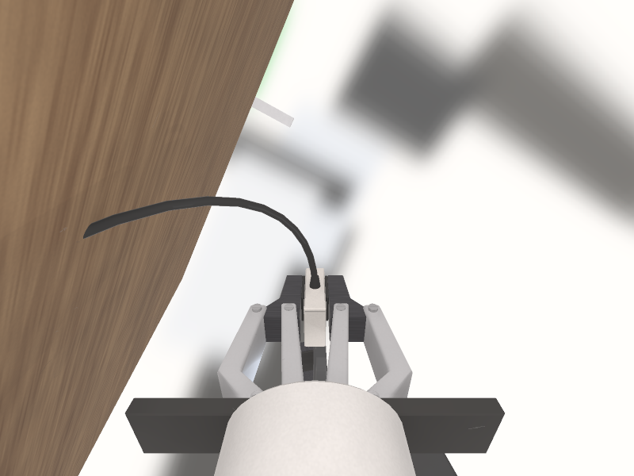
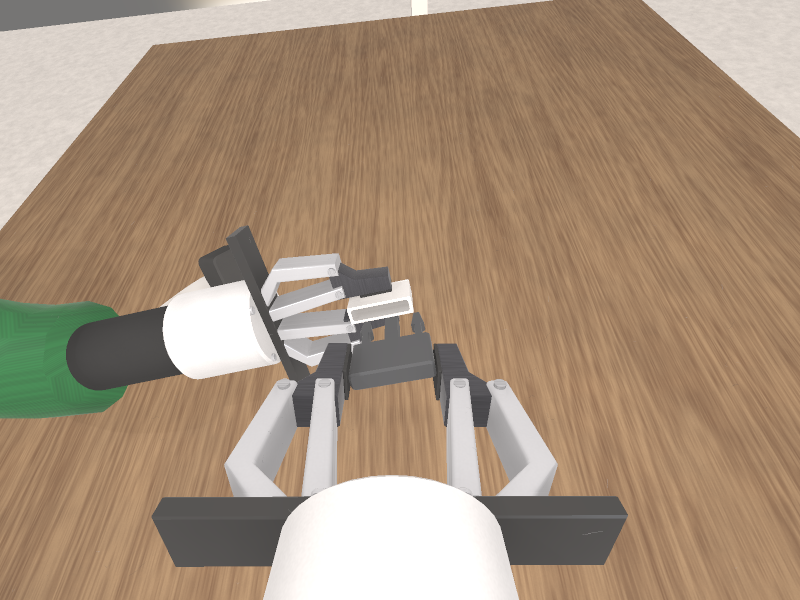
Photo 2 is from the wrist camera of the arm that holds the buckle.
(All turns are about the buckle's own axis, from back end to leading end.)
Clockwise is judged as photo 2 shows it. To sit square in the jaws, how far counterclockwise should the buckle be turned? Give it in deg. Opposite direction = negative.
-12
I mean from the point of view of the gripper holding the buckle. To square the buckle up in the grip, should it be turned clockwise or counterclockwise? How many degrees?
12 degrees clockwise
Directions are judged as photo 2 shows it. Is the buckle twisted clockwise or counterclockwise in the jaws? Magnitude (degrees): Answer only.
12 degrees counterclockwise
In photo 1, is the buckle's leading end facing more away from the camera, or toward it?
Toward
